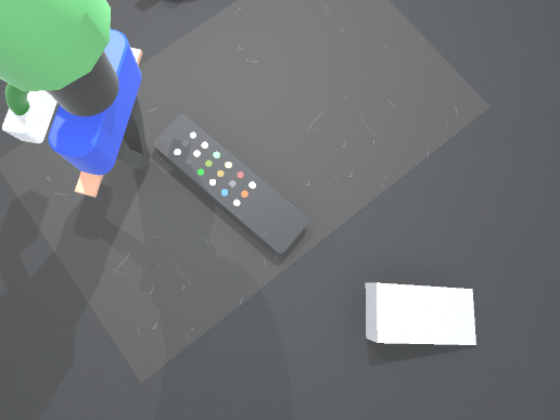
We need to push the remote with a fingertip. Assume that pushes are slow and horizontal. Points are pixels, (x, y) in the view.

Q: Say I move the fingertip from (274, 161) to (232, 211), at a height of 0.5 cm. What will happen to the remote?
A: It slides, and turns clockwise by about 35° (seen from above).
